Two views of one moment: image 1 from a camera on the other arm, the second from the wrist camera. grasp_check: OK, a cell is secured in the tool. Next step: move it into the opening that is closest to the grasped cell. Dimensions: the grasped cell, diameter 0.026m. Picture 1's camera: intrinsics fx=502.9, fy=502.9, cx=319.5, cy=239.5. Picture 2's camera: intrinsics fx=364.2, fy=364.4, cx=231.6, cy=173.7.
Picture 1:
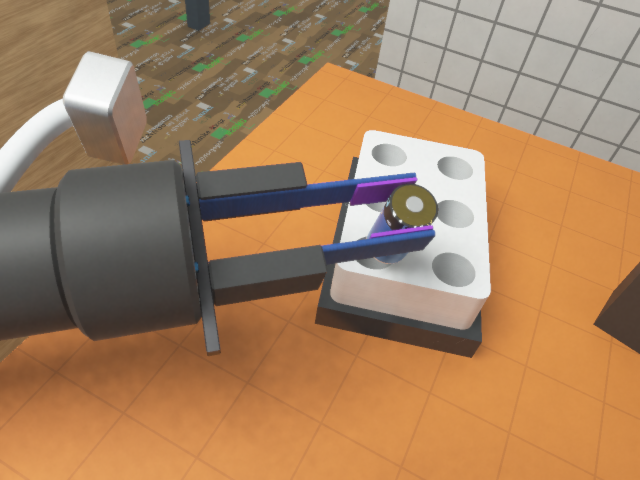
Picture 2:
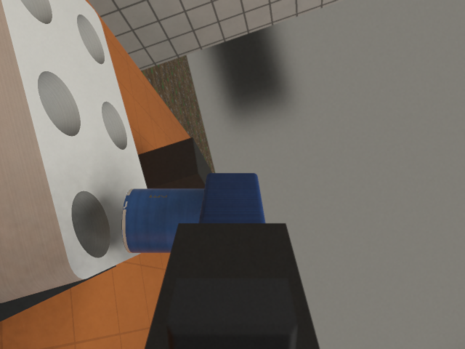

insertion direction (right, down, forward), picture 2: [-0.95, 0.29, 0.10]
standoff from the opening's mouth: 13 mm
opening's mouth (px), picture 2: [92, 223]
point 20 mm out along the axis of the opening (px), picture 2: [139, 209]
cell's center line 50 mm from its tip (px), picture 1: [414, 205]
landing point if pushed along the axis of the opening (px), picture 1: [383, 257]

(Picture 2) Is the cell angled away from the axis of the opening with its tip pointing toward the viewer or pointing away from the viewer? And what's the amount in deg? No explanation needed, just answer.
toward, 6°

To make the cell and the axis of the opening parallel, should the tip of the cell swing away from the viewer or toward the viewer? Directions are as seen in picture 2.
away

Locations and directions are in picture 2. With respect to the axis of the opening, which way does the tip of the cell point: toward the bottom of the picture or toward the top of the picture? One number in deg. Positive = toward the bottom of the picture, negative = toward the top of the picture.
-17

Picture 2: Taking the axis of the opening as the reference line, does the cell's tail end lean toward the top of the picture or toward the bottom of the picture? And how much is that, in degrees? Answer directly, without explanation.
down, 17°
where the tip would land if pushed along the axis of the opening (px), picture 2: [101, 229]
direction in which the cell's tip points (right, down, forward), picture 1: [-0.16, 0.40, 0.90]
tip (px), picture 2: [130, 220]
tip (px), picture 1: [387, 244]
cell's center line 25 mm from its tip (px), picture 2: [191, 220]
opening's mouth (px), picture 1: [373, 252]

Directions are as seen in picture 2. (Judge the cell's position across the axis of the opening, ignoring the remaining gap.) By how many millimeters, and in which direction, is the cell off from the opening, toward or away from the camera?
6 mm away from the camera

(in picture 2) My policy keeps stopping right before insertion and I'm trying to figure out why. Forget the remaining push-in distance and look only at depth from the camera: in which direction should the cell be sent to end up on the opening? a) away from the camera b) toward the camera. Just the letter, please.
b
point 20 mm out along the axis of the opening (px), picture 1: [379, 230]
